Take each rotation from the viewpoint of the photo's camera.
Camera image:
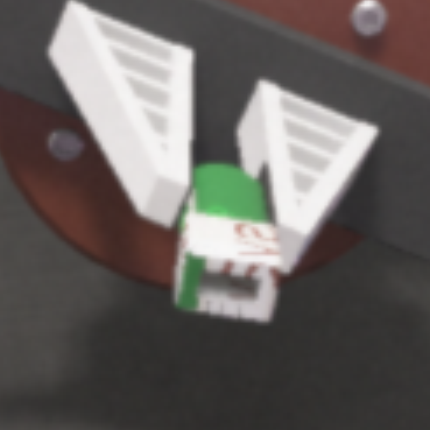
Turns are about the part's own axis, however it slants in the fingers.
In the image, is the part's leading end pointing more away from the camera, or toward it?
toward

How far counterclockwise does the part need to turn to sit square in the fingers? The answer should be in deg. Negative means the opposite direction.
-14
